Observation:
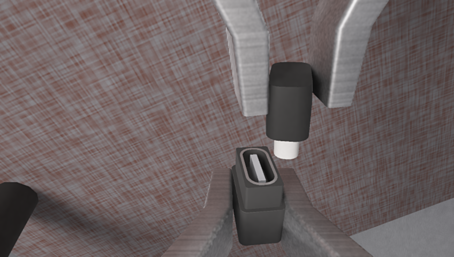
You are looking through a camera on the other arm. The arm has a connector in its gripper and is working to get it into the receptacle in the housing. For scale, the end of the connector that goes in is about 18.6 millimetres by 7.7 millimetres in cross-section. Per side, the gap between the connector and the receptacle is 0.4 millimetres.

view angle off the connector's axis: 57°
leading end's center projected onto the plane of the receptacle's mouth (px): (284, 159)

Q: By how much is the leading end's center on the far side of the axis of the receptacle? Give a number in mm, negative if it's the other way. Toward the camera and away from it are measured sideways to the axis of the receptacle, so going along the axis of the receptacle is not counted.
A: 5

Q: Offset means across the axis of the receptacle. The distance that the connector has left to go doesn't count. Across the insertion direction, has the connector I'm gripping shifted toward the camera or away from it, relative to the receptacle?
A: It has shifted away from the camera.

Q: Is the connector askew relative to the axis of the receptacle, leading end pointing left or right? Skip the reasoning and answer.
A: right

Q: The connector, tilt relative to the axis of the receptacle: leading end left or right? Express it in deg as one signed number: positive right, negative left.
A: 3

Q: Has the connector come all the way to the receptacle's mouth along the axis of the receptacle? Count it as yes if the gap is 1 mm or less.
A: no

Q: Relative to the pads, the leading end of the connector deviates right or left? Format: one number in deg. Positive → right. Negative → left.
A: 0

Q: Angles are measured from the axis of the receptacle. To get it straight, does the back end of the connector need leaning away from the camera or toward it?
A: Away from the camera

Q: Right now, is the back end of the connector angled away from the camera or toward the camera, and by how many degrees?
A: Toward the camera, 2 degrees
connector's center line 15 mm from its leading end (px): (288, 103)
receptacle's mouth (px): (257, 164)

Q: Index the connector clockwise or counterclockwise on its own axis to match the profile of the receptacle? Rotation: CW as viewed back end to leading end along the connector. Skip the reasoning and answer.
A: counterclockwise

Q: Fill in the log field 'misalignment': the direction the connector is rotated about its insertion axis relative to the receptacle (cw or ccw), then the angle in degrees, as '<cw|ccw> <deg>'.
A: cw 19
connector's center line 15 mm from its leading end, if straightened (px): (291, 102)
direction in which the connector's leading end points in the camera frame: [0.06, 0.87, 0.49]

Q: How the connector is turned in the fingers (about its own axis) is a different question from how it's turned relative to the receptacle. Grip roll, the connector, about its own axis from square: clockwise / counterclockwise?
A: clockwise
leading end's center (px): (286, 143)
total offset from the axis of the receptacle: 10 mm
